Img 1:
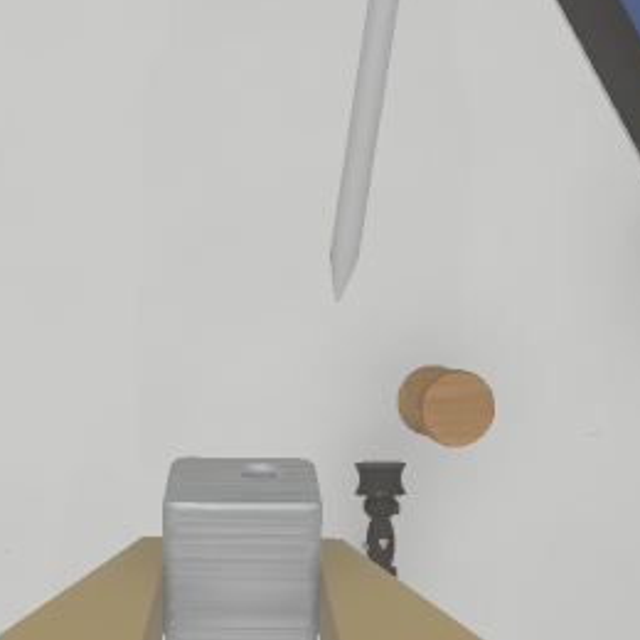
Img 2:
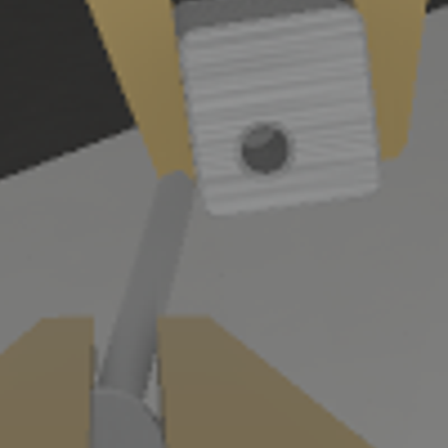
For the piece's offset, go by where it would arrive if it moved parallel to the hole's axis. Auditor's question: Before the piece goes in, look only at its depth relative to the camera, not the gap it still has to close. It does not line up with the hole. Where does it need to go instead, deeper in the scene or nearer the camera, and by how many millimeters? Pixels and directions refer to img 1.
Deeper in the scene, 2 mm
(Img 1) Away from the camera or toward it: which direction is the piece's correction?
Away from the camera.
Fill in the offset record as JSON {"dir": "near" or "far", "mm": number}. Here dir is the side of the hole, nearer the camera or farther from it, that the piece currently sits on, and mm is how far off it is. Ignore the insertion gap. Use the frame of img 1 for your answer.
{"dir": "near", "mm": 2}
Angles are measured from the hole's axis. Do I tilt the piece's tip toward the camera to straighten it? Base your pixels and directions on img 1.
No.
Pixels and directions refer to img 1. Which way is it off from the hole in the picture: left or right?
Right
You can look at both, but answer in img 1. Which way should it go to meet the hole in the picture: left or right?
Left
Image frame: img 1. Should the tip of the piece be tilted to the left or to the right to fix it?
The tip should be tilted to the right.
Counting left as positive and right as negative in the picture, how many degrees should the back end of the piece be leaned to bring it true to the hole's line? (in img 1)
7°
